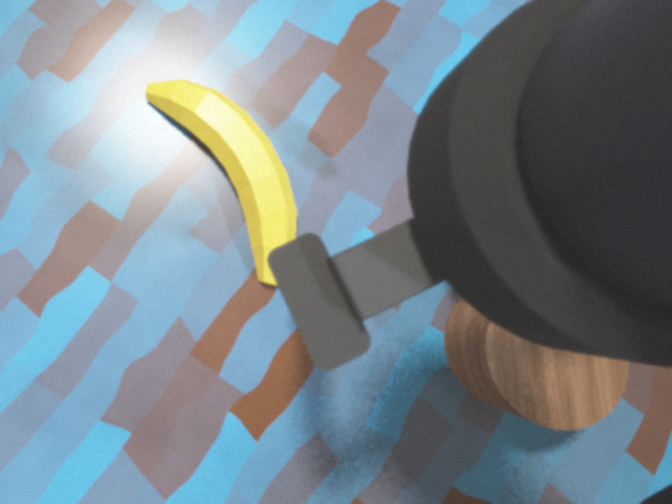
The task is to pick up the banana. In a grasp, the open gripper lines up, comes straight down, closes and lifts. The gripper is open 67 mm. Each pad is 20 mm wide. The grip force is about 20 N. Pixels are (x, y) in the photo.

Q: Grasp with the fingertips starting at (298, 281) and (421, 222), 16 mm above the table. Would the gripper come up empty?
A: Yes.
